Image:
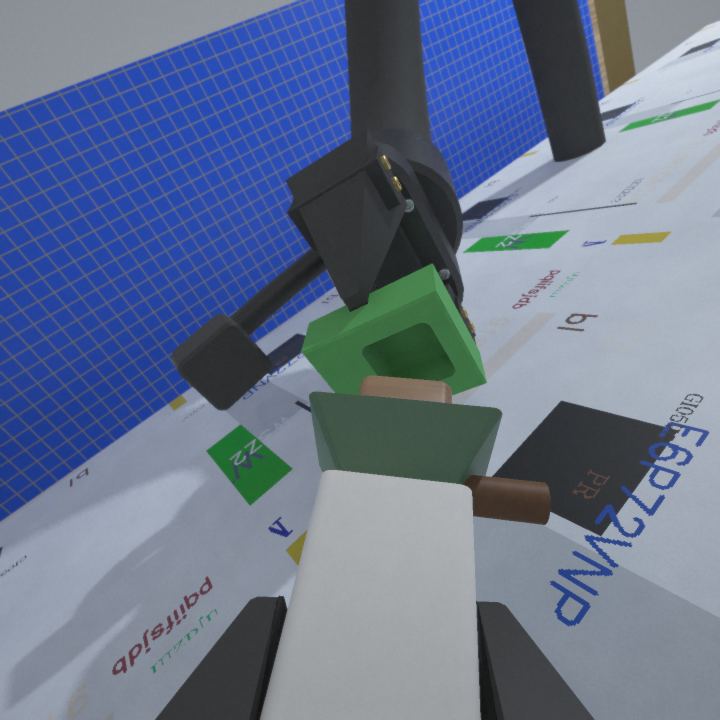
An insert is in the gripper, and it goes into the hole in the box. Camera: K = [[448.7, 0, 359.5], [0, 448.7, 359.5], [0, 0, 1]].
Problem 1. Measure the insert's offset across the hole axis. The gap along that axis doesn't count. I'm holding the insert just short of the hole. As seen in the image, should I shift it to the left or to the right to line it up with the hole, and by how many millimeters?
To the right, 1.5 mm
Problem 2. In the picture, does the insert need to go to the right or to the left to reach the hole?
It needs to go to the right.
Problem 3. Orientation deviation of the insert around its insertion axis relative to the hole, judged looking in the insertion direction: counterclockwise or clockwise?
clockwise
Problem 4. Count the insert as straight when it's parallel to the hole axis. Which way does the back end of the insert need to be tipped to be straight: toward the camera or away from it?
The back end needs to be tipped toward the camera.
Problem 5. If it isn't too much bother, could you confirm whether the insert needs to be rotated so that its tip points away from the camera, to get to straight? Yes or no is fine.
Yes
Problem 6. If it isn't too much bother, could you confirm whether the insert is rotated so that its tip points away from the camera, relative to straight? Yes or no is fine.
No
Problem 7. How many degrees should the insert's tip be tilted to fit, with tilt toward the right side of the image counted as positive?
-5°
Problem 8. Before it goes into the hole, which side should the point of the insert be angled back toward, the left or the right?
It should be angled back toward the left.
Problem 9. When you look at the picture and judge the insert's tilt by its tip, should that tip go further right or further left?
The tip should go further left.
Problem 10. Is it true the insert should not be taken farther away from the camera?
No
